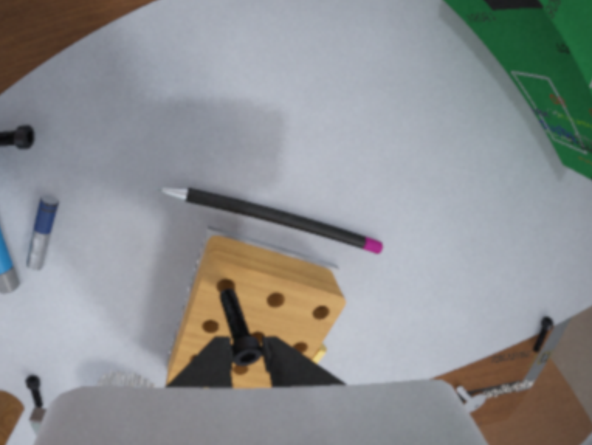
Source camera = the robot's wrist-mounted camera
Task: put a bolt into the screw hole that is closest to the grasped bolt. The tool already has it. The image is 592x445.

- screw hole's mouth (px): (225, 286)
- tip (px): (227, 294)
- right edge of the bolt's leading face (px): (235, 292)
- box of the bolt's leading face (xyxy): [219, 288, 235, 300]
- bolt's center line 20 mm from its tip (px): (238, 328)
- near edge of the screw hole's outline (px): (225, 278)
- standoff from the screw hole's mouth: 6.1 mm
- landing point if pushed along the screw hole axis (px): (227, 286)
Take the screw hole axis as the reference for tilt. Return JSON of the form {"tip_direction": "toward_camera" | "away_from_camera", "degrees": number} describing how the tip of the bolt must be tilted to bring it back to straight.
{"tip_direction": "away_from_camera", "degrees": 10.8}
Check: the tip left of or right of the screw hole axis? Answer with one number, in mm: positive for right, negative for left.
0.6
